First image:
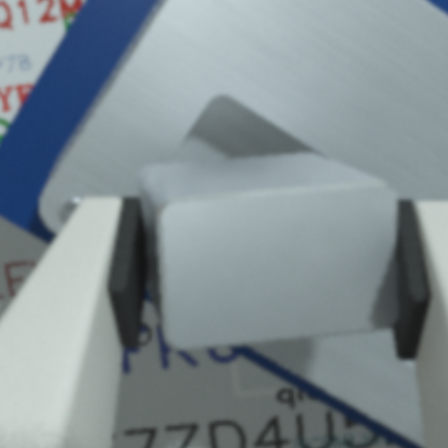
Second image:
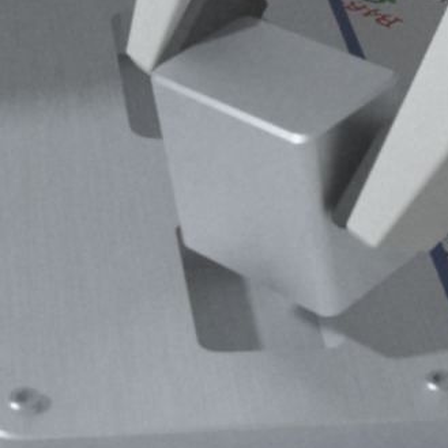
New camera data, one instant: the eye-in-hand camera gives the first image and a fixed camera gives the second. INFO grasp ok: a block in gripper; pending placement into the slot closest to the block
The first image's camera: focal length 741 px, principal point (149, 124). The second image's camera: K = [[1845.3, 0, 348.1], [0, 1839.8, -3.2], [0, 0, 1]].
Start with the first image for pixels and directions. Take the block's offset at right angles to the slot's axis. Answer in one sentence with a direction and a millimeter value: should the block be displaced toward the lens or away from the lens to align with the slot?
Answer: It should be displaced 1 mm toward the lens.
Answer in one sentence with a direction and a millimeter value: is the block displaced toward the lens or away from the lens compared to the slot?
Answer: It is displaced 1 mm away from the lens.
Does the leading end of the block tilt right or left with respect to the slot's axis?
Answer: Left
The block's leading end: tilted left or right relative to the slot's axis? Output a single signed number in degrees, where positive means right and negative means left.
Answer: -9.8
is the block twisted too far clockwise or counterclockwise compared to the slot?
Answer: counterclockwise
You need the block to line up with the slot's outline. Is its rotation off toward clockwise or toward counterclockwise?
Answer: It's off toward counterclockwise.
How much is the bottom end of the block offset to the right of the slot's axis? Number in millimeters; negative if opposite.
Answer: -5
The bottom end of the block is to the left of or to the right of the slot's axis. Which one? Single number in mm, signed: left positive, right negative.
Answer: 5
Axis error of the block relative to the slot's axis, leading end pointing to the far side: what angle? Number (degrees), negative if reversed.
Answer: 8.6
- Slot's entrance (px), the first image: (260, 185)
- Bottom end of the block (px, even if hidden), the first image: (232, 217)
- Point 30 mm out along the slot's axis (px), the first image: (293, 277)
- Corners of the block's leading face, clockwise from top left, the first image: (139, 169), (317, 155), (321, 263), (147, 280)
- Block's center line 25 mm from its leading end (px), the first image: (279, 264)
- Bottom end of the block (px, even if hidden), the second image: (300, 247)
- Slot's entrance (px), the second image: (256, 281)
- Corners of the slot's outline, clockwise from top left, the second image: (173, 221), (307, 218), (347, 347), (199, 353)
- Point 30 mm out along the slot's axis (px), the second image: (277, 79)
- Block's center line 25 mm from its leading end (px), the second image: (273, 80)
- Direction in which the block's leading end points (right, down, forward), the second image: [0.12, 0.87, 0.49]
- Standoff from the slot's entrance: 7 mm
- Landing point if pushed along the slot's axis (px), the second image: (295, 294)
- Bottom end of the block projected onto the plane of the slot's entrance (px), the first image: (228, 198)
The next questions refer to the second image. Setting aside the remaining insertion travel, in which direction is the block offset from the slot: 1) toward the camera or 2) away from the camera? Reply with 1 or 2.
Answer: 1
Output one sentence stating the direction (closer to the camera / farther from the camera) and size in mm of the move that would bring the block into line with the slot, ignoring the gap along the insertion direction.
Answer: Move it 2 mm farther from the camera.
